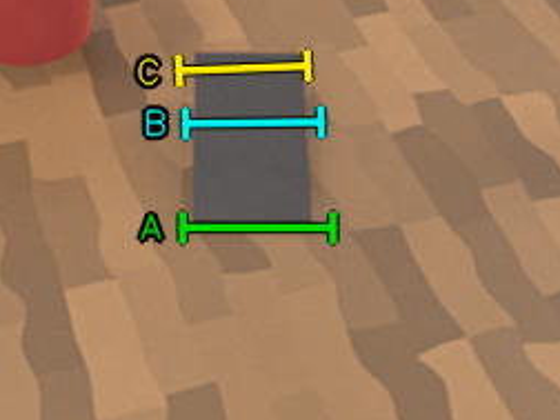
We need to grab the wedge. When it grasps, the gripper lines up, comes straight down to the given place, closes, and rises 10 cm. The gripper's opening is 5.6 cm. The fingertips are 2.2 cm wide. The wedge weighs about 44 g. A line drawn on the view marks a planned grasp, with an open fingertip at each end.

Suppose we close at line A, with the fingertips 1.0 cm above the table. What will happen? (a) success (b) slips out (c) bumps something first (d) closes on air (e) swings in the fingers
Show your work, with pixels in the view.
Open fingertips: (182, 227) and (333, 227)
Way in: clear.
Between the pads: nothing. They close 3.3 cm to the side of it.
Answer: d
